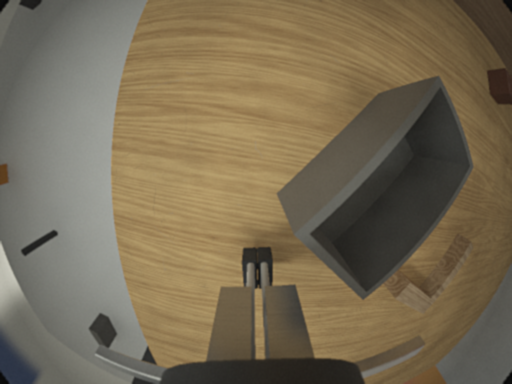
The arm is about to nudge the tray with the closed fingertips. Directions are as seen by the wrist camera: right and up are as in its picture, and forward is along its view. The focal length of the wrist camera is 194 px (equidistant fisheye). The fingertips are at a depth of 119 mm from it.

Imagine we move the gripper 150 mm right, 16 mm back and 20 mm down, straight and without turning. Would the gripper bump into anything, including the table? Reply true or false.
true

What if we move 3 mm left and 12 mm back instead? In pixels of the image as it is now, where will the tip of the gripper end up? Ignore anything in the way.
(251, 268)

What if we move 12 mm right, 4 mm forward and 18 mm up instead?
(275, 232)
